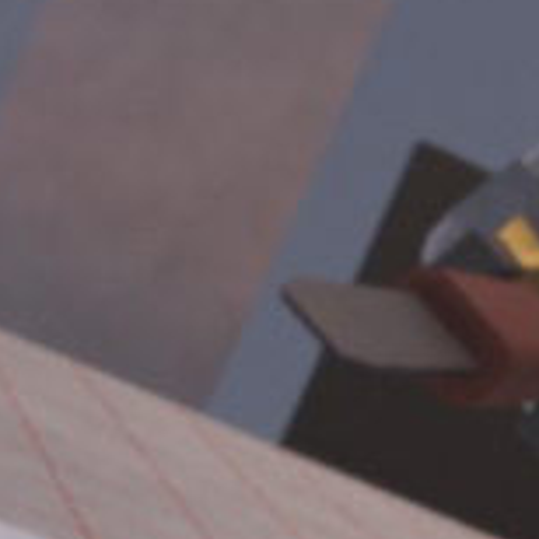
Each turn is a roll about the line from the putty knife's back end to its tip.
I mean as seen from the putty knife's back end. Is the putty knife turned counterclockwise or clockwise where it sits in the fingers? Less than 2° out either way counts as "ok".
clockwise
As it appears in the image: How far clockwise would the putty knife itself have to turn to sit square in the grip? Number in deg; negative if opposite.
+5
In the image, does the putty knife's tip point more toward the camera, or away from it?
toward
